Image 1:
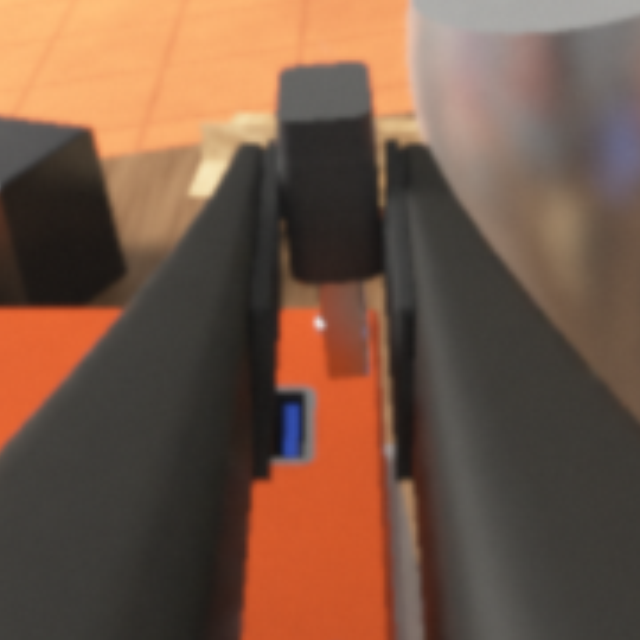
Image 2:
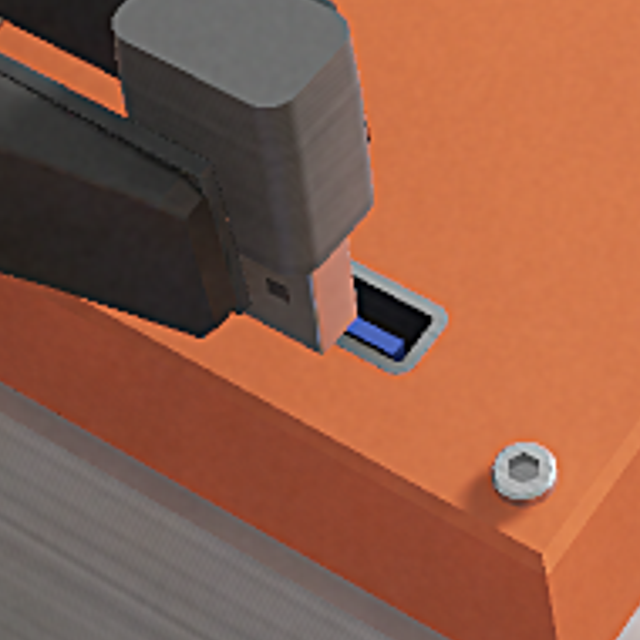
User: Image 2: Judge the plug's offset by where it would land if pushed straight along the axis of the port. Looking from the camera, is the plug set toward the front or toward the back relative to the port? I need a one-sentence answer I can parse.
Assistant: It is set toward the front.
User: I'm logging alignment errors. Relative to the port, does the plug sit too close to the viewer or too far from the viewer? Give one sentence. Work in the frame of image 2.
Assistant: It sits too close to the viewer.
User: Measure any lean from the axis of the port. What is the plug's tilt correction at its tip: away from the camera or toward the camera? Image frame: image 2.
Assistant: The tip needs 3.5° away from the camera.
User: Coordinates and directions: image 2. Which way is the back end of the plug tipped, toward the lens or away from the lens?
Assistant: Away from the lens
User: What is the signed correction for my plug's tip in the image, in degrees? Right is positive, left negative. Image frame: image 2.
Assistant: 3.4°
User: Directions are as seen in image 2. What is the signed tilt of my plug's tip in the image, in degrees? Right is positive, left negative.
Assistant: -3.4°
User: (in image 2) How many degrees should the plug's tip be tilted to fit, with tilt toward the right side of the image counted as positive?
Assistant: 3.4°
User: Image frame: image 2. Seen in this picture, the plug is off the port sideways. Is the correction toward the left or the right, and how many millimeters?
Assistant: Toward the right, 5.5 mm
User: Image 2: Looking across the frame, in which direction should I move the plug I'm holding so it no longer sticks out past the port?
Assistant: To the right.
